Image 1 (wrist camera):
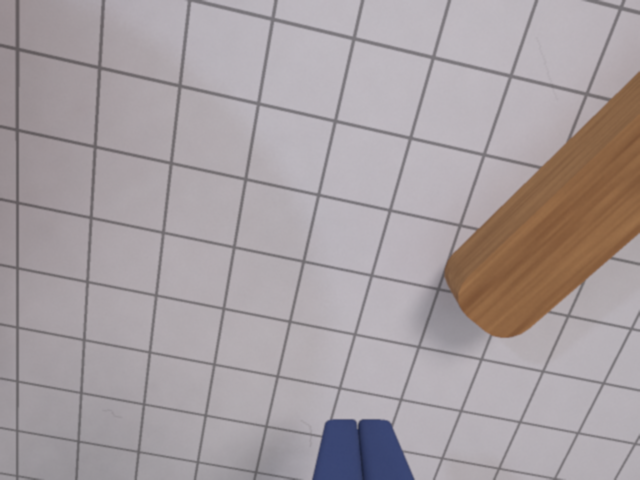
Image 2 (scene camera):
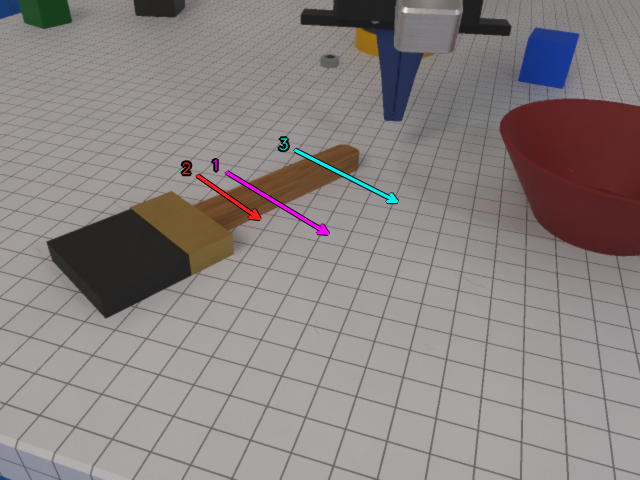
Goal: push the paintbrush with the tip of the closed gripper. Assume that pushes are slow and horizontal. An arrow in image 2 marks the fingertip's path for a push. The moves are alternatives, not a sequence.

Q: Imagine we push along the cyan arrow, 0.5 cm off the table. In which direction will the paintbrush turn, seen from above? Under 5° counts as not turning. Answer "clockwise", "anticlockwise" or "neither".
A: clockwise

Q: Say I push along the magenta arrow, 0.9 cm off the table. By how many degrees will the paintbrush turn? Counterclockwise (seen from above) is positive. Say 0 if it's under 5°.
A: -40
